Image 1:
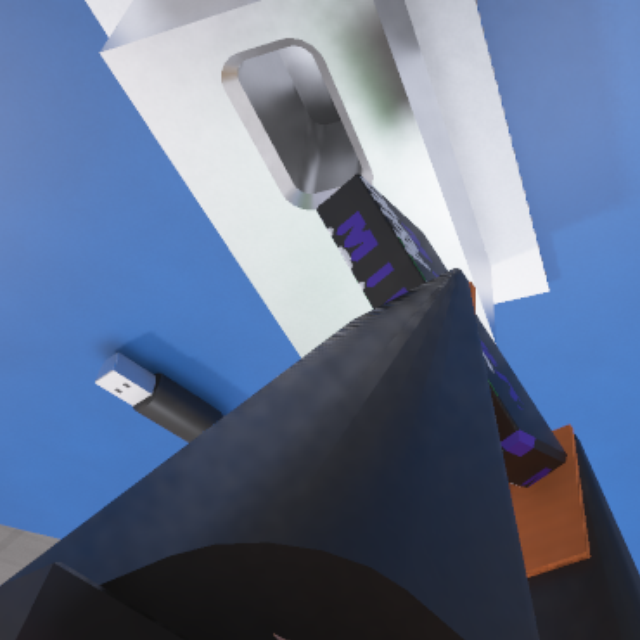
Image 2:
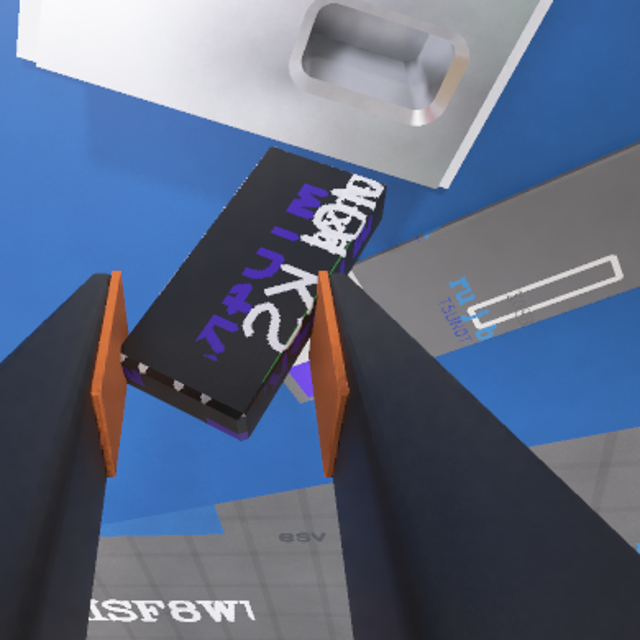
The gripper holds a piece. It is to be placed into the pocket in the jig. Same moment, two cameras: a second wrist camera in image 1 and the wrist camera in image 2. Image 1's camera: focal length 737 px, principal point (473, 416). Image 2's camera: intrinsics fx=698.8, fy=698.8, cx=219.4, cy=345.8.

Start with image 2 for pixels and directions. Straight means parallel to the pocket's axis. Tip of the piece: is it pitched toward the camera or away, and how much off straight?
Toward, 13°
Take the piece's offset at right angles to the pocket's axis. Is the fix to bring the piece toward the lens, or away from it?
Toward the lens, 8.7 mm.
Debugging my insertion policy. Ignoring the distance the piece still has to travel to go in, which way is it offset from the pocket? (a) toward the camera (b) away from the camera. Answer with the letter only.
b
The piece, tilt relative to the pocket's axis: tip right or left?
right
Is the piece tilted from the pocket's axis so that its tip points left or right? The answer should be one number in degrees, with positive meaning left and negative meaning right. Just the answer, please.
-27
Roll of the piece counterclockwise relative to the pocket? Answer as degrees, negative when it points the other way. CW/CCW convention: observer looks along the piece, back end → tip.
15
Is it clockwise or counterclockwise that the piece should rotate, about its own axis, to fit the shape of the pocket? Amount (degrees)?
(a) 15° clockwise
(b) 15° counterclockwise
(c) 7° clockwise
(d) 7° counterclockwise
a
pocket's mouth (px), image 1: (301, 132)
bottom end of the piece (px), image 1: (371, 219)
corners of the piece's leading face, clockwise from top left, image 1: (317, 204), (354, 173), (418, 231), (386, 257)
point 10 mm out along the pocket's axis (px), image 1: (294, 167)
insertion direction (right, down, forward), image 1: [-0.03, -0.77, 0.63]
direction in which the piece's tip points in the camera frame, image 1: [-0.48, -0.79, 0.38]
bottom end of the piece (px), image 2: (328, 179)
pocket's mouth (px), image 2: (377, 63)
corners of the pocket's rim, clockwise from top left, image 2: (322, 2), (463, 48), (428, 118), (296, 77)
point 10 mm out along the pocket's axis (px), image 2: (380, 86)
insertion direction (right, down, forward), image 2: [0.12, -0.67, 0.74]
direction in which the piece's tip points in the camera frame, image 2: [0.51, -0.76, 0.41]
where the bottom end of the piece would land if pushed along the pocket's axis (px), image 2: (328, 119)
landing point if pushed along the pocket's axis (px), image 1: (379, 137)
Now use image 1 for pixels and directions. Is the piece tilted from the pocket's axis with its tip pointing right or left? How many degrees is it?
left, 30°
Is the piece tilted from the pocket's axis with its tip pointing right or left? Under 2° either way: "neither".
left
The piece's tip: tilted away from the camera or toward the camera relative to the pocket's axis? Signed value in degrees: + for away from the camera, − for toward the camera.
-5
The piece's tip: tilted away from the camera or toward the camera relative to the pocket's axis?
toward
